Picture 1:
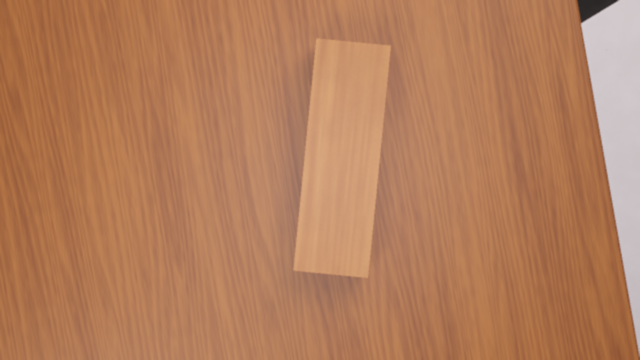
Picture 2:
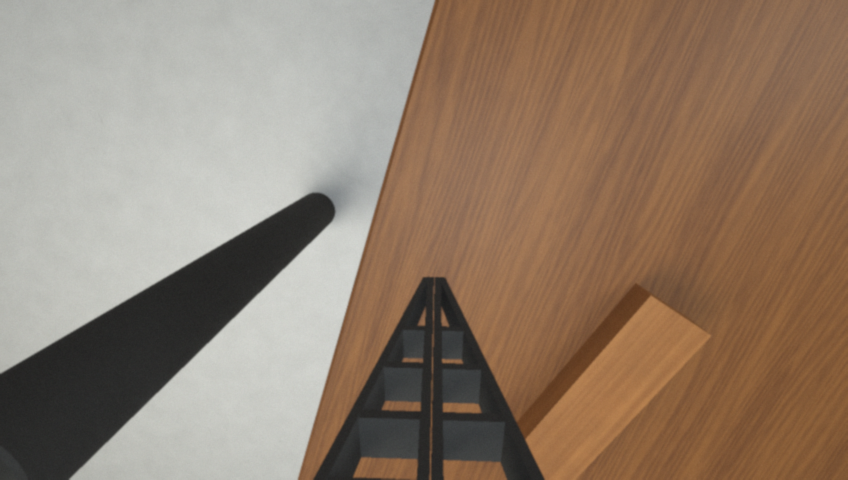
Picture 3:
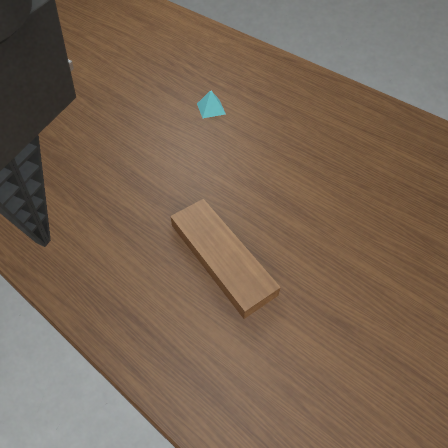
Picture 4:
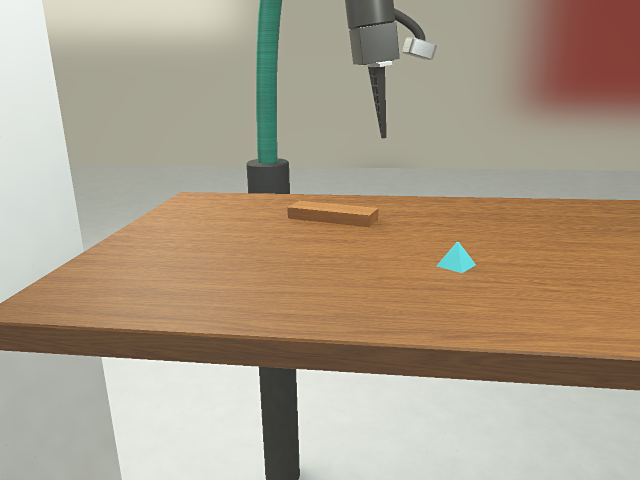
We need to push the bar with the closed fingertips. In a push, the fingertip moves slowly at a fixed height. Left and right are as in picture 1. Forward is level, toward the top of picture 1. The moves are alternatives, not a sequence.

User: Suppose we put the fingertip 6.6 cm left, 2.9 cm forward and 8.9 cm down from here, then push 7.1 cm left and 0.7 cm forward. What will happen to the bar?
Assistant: It slides, and turns clockwise by about 25° (seen from above).

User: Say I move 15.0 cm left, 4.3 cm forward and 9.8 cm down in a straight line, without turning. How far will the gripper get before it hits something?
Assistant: About 15.8 cm

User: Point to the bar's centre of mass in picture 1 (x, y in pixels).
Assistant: [341, 158]
